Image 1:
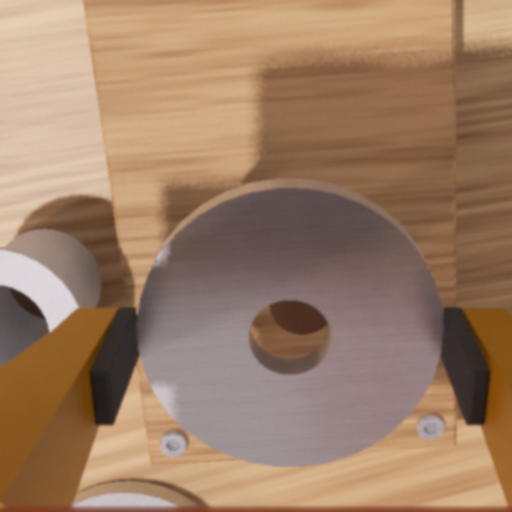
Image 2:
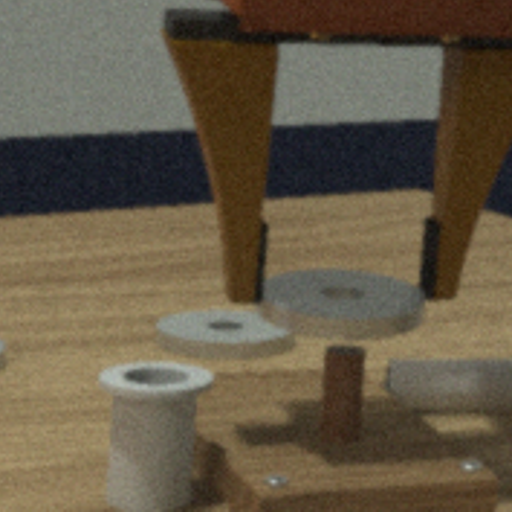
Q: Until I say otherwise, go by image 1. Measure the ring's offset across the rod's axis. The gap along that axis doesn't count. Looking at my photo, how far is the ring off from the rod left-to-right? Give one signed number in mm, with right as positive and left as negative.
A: -2.0 mm
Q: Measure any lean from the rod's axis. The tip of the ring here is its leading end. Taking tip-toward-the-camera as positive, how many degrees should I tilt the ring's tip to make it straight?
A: -4 degrees
